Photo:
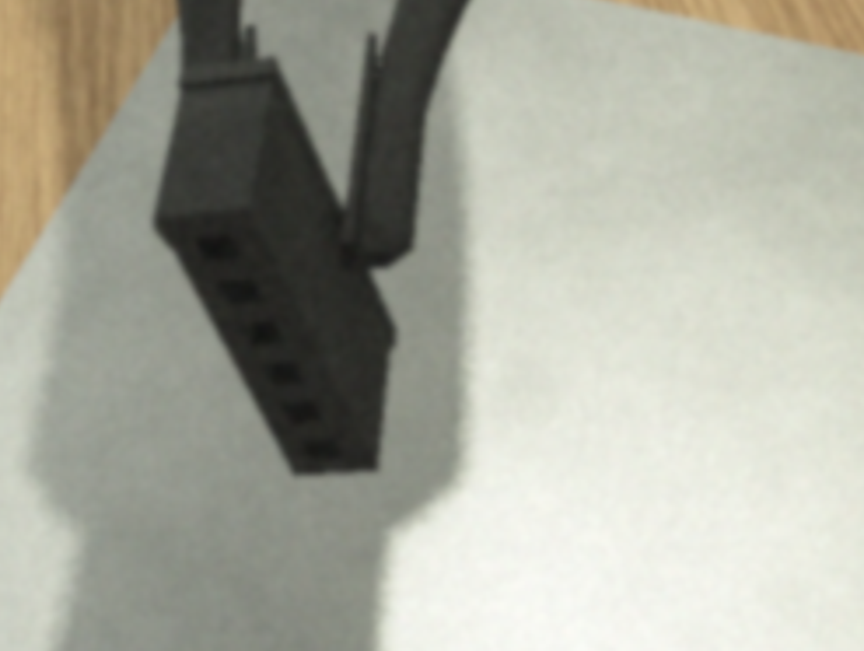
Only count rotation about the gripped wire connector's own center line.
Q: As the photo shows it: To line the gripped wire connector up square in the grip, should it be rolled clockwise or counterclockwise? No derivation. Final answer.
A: Clockwise
